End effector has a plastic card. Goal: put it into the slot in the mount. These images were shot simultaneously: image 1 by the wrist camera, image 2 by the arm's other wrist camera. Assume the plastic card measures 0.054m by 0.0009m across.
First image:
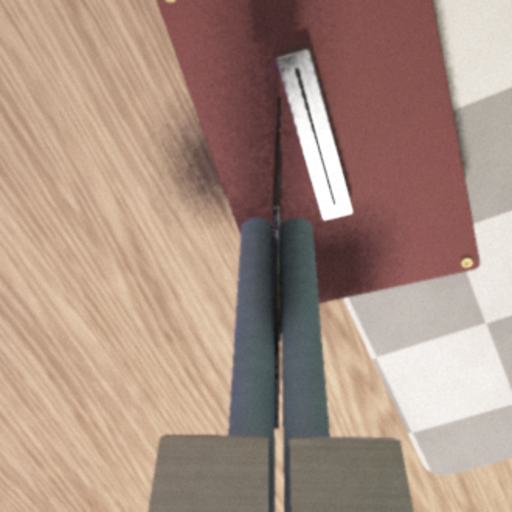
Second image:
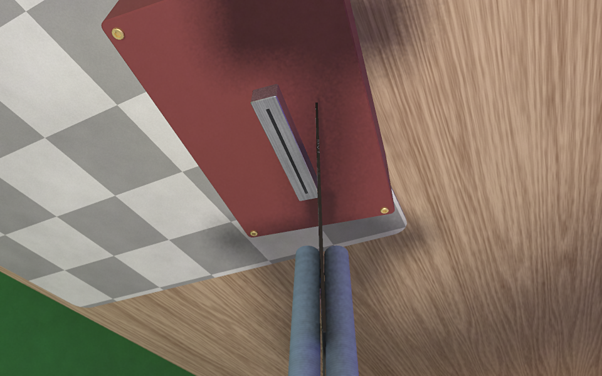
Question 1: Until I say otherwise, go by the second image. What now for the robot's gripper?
Swing the plastic card's back end 5 degrees to the near side, pivoting on its tip. Turn it 15 degrees counterclockwise, as seen from its back end. Move the plastic card 12.5 mm left and 9.9 mm to the far side. Then slide it straight in.
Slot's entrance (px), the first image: (316, 140)
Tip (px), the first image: (280, 172)
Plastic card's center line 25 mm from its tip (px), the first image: (279, 201)
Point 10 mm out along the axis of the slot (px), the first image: (318, 151)
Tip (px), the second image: (317, 150)
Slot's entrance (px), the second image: (289, 155)
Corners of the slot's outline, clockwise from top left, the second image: (266, 111), (269, 110), (307, 192), (304, 192)
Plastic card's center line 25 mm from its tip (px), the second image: (319, 198)
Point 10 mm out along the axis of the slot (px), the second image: (288, 171)
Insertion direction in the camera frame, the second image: [0.02, -0.74, 0.67]
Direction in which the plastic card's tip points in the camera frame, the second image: [0.00, -0.79, 0.61]
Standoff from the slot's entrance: 7.0 mm
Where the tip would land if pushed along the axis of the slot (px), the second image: (317, 140)
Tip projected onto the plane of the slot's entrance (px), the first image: (279, 163)
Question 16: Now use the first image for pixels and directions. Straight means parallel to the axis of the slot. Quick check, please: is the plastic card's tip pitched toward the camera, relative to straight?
No
